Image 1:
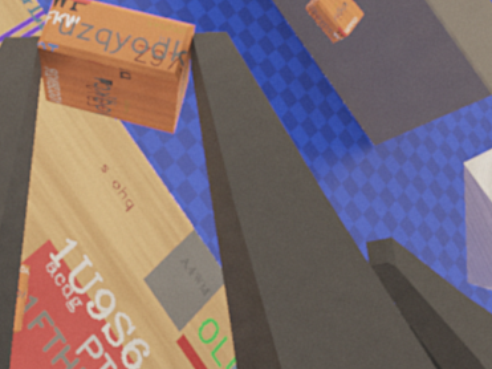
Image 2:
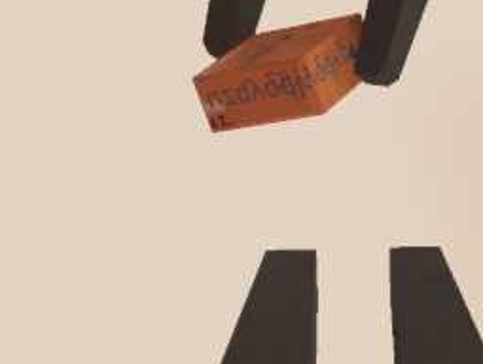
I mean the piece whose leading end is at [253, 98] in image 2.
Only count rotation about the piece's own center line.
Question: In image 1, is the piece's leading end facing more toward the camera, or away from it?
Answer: away
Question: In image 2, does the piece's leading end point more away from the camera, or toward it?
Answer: toward
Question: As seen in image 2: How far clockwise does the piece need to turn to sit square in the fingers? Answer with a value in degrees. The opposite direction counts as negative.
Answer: 17
